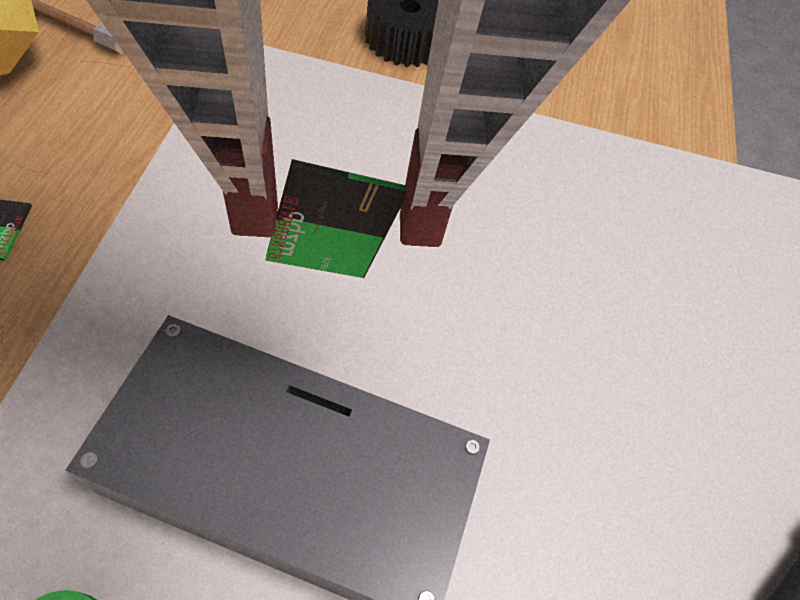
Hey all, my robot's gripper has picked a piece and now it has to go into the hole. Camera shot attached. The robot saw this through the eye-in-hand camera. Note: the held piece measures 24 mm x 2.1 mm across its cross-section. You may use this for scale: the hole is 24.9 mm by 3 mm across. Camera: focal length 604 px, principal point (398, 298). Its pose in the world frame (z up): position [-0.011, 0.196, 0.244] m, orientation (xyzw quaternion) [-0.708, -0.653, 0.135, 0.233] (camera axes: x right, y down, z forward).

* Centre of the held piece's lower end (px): (316, 266)
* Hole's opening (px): (319, 400)
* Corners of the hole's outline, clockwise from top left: (289, 384), (352, 409), (349, 416), (285, 392)
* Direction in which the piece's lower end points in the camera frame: [-0.33, 0.52, 0.79]
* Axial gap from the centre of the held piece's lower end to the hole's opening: 8.74 cm
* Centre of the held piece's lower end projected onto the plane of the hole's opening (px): (316, 399)
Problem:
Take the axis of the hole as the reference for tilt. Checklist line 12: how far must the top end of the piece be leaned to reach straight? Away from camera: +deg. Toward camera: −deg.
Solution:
-2.0°
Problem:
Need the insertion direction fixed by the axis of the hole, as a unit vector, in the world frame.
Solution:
[0.00, 0.00, -1.00]
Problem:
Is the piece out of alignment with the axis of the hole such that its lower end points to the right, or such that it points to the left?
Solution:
Left
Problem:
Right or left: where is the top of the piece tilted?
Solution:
right
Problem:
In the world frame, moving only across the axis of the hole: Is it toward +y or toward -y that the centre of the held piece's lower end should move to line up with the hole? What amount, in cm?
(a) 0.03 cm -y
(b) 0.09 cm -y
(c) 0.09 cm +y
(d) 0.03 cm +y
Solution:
c
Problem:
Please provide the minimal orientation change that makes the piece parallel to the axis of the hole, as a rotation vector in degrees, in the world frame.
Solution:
[13, 1, 0]
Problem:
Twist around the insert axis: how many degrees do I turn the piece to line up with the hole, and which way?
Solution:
20.5°, clockwise
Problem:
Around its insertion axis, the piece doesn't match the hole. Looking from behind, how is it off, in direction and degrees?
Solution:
Counter-clockwise by 20.5°
